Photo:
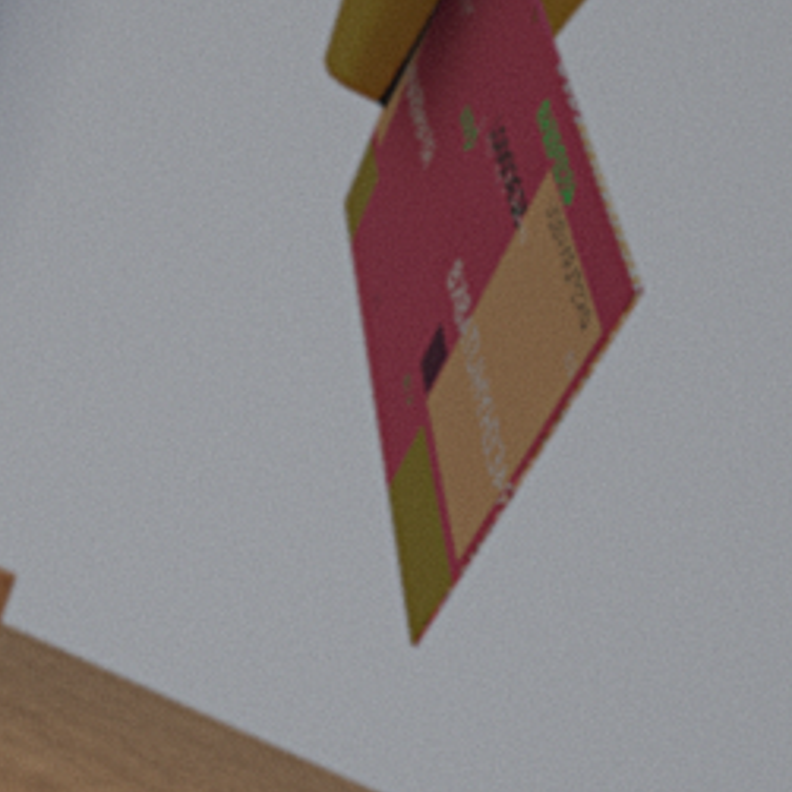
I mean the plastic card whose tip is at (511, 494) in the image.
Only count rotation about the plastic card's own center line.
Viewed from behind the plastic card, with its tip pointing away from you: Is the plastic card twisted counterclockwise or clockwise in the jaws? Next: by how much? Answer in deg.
Clockwise, 13.0°
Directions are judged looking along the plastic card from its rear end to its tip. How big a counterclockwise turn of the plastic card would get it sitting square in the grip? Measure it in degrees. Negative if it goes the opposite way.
13.0
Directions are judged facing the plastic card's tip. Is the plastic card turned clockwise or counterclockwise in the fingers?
Counterclockwise
